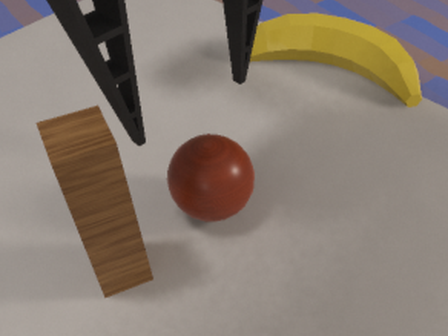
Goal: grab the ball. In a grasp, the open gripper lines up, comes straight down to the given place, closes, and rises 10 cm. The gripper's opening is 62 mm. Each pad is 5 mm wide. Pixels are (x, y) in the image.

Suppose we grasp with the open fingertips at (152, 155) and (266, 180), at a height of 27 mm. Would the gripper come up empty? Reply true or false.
false
